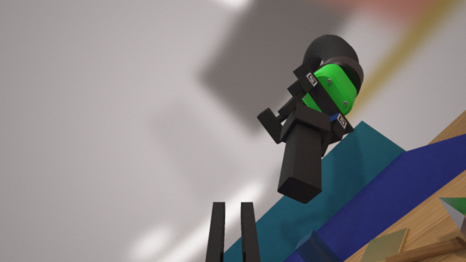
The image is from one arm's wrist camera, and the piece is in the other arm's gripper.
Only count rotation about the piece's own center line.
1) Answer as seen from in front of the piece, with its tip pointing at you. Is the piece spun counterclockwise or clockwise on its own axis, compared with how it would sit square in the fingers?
Counterclockwise
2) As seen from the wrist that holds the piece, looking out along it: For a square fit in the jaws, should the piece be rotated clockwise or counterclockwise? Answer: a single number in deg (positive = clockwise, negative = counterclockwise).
-26
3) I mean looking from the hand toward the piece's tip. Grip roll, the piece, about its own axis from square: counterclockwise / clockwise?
Clockwise
